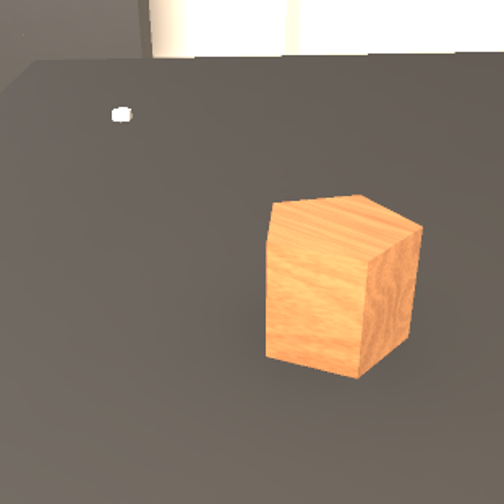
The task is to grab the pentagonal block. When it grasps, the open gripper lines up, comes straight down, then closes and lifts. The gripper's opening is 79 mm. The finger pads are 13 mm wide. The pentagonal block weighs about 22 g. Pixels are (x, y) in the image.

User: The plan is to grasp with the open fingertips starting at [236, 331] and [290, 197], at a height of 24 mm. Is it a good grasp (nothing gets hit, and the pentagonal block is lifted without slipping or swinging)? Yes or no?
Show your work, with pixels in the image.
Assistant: Way in: clear.
The fingers overlap it by 10 mm from their tips.
Width at the pads: 28 mm
Once gripped, the pads press on it about 20° from head-on.
Weight: about 22 g
Center of mass: [334, 281], 16 mm horizontally from the middle of where it's gripped
The pads can hold that.
Answer: Yes
